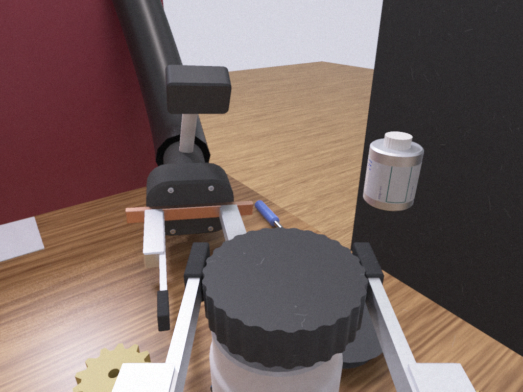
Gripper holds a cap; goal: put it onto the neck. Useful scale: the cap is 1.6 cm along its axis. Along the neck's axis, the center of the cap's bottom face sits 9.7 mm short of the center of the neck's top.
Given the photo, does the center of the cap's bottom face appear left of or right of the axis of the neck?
right
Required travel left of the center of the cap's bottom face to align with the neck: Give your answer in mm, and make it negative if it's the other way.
2.4
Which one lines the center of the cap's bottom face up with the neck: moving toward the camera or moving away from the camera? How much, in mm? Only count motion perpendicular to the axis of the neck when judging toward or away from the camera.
1.9 mm away
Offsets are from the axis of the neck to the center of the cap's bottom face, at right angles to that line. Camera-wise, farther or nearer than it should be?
Nearer
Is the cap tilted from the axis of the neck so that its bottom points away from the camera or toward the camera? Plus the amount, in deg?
0 deg
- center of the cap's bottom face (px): [282, 302]
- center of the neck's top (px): [276, 317]
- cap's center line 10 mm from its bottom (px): [283, 282]
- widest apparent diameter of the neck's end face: 127 px
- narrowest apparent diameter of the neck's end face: 94 px
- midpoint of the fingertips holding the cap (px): [280, 255]
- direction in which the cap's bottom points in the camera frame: [0.00, 0.89, 0.45]
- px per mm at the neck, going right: 2.5
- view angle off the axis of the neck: 45 deg
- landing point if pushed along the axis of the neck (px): [282, 321]
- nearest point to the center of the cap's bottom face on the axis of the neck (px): [276, 299]
